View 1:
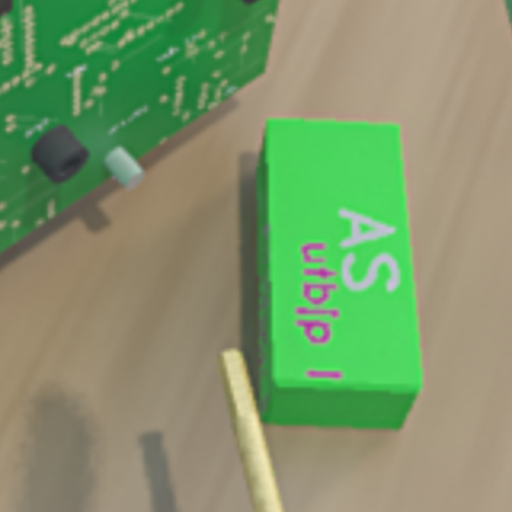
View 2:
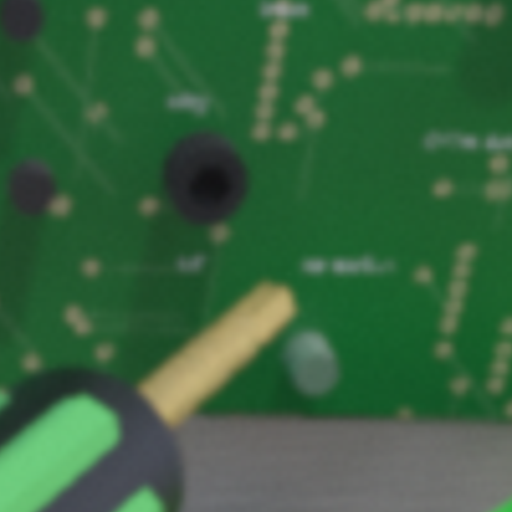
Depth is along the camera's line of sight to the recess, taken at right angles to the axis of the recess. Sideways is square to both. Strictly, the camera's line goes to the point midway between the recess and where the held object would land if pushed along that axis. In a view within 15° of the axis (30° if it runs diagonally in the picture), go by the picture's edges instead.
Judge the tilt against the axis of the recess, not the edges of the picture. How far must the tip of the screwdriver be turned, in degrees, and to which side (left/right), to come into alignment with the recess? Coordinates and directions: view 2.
20 degrees, left

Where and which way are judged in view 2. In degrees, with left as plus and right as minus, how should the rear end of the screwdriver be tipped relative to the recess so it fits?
-20°

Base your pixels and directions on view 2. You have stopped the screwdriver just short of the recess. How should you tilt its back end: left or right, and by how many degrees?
Right, 20°

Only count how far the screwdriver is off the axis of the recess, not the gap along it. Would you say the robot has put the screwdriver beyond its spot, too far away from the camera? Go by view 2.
No

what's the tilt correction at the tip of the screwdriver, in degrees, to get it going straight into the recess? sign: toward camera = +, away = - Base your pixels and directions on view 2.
+19°
